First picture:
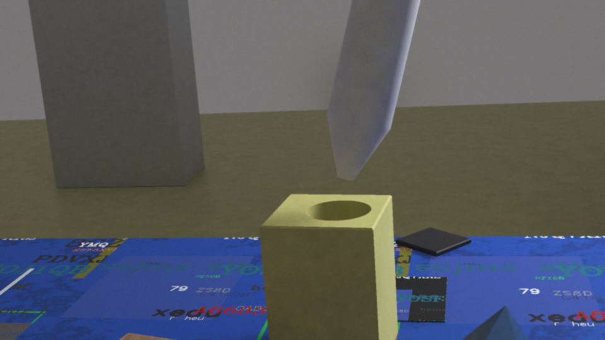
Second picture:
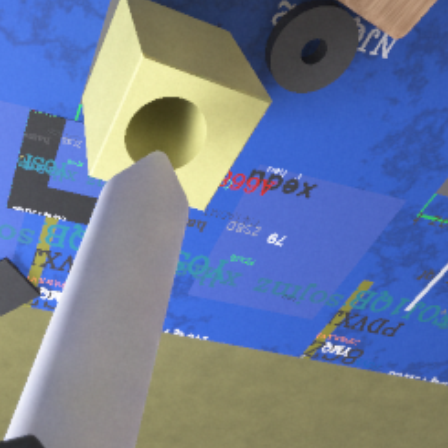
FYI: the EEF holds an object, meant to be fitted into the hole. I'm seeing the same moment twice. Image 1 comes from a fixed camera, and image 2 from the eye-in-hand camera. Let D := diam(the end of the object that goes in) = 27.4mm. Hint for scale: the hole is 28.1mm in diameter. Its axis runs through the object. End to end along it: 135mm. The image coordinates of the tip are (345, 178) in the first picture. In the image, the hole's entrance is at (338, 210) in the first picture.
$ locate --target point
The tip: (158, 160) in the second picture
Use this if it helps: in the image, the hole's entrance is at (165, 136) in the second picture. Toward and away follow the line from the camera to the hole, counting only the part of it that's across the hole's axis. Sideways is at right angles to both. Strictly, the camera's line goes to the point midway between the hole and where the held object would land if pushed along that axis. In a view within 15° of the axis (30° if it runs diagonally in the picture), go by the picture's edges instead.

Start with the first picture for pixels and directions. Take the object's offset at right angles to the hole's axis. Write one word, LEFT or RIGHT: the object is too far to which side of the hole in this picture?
RIGHT
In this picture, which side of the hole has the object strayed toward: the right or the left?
It has strayed toward the right.
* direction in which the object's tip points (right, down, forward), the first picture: [-0.21, 0.97, 0.12]
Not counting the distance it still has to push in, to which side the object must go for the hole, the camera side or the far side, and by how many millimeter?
To the camera side, 2 mm.
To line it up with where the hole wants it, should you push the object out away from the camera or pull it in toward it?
Pull in
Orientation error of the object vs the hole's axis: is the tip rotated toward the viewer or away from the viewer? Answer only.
toward
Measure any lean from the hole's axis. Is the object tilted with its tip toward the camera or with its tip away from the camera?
It's tilted 8° with its tip toward the camera.
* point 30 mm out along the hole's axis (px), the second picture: (178, 182)
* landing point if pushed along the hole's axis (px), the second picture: (153, 140)
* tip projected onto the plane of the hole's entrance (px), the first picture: (347, 208)
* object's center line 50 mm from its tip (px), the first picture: (371, 62)
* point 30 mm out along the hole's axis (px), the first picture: (334, 141)
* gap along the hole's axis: 1.3 cm
